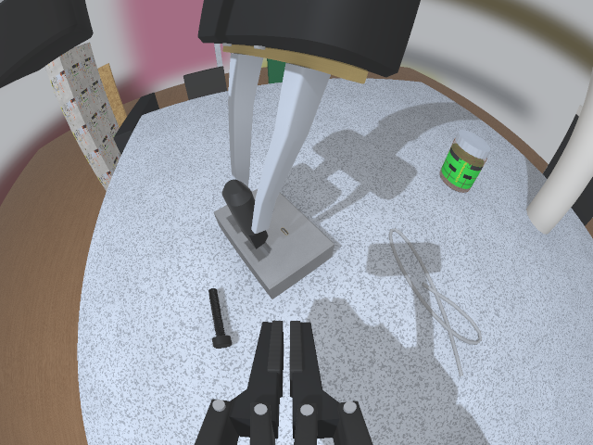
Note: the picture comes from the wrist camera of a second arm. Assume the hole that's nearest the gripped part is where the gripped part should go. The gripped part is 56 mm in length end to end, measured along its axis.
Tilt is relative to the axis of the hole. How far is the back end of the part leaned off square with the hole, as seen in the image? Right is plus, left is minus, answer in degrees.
-8°
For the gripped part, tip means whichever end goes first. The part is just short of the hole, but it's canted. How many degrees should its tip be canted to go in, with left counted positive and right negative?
+8°
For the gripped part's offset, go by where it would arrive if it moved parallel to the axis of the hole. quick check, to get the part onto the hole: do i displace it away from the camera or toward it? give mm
toward the camera, 5 mm
